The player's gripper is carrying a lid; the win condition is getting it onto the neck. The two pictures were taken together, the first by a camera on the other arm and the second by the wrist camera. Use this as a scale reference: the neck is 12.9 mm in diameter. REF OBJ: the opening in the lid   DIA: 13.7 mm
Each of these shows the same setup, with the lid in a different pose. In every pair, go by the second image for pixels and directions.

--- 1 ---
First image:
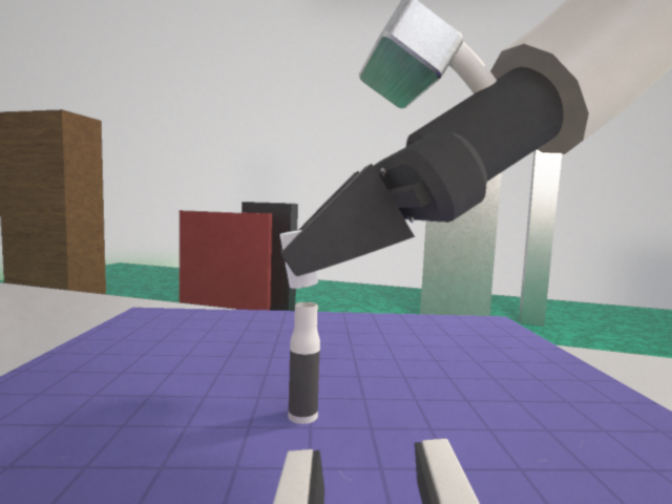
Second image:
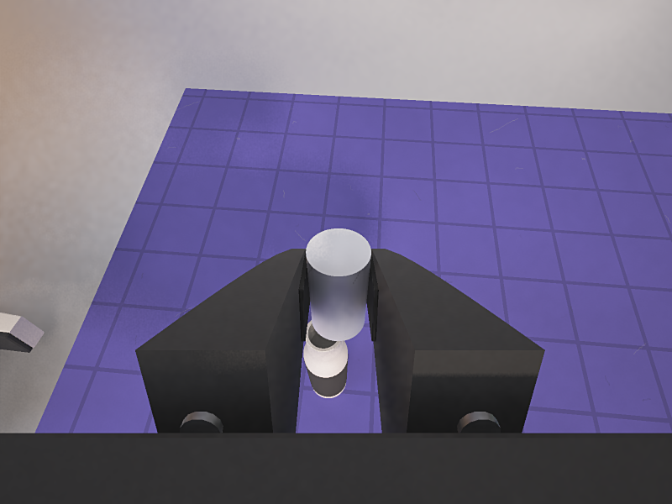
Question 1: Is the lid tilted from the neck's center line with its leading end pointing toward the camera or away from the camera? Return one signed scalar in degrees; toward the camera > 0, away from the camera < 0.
+12
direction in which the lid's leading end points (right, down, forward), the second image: [0.00, 0.67, 0.74]

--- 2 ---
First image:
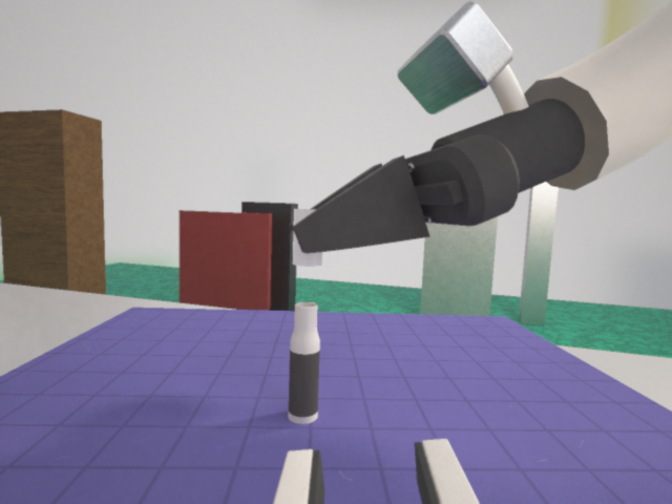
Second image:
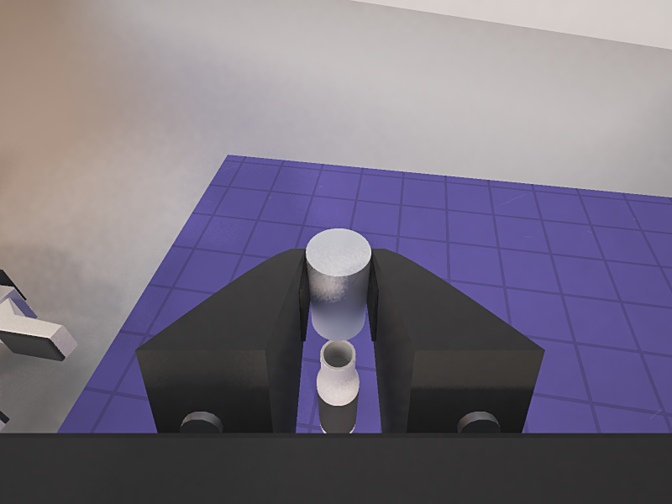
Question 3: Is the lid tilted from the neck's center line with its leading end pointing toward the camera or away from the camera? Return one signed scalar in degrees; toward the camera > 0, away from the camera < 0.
0
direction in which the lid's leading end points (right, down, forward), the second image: [0.00, 0.67, 0.74]
